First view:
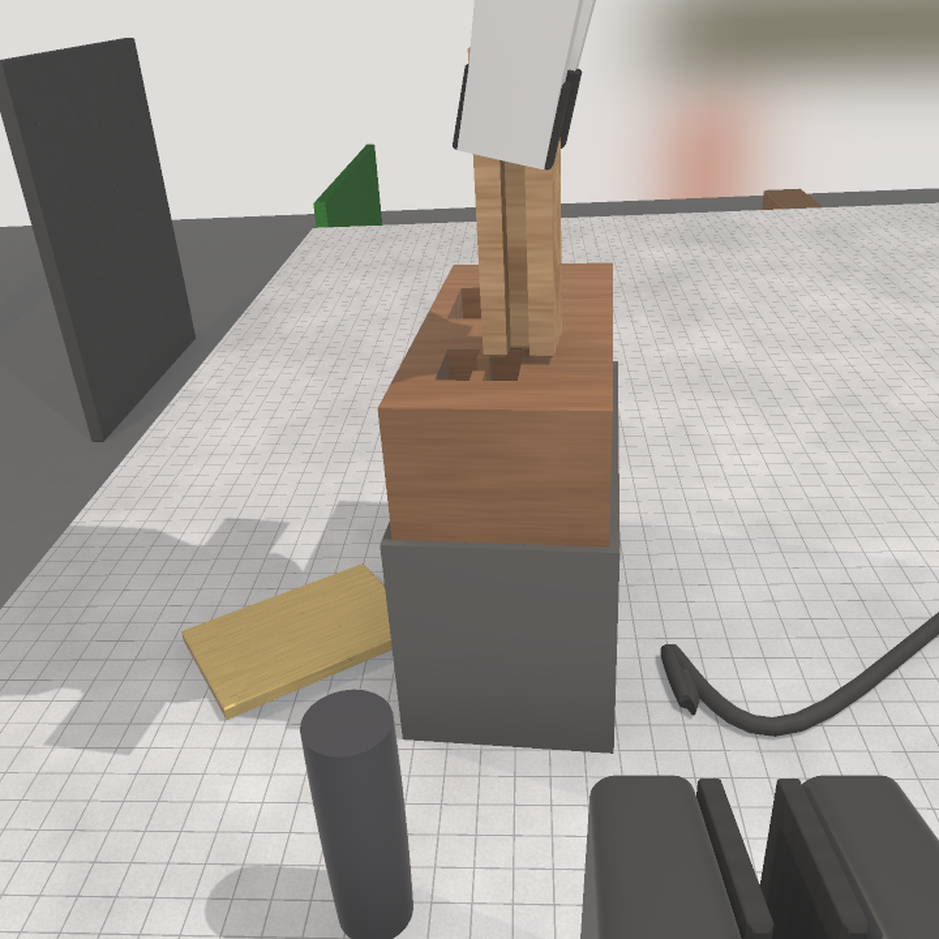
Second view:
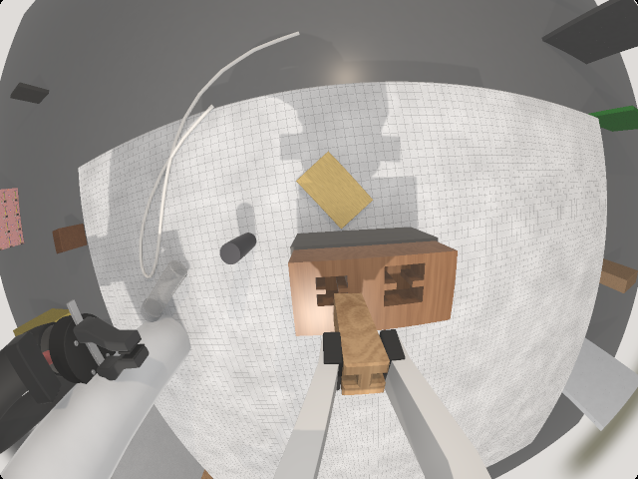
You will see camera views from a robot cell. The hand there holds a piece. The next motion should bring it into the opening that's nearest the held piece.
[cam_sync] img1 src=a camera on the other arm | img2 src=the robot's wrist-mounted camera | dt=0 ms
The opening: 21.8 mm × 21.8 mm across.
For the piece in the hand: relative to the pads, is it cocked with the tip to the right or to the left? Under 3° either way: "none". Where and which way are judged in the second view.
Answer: none
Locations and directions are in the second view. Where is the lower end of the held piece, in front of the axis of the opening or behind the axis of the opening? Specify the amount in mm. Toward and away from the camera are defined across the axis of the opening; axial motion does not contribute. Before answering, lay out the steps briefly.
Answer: The second view: tip at [347, 305], opening at [332, 291]
The first view: tip at [523, 345], opening at [481, 364]
Let g be the gap along the axis, d the offset away from the second view's camera, and s the offset to the right in the second view
s ≈ 8.3 mm
In the second view it looks 11.1 mm out along the axis: 0.39 g + 0.92 d - 0.06 s = 11.1
In the first view it looks 4.5 mm out along the axis: 0.93 g + 0.38 s = 4.5
Solving: g = 1.4 mm, d = 12.0 mm
=> Behind, 12.0 mm
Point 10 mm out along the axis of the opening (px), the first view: [479, 329]
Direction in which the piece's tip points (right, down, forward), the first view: [0.06, 0.88, 0.47]
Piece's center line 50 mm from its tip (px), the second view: [357, 345]
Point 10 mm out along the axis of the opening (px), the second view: [332, 297]
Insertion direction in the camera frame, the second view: [0.00, -0.18, 0.98]
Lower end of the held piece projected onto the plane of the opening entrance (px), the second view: [346, 304]
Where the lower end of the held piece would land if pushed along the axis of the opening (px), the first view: [523, 351]
